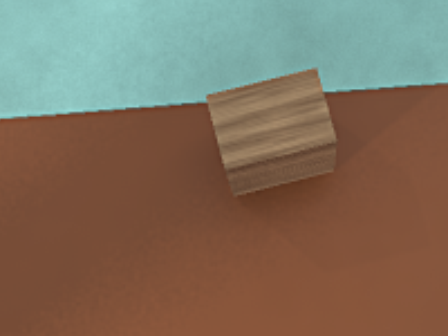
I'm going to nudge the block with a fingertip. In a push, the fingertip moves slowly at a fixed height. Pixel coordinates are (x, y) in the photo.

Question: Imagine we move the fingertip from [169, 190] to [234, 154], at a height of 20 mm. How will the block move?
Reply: It slides along with almost no turn.
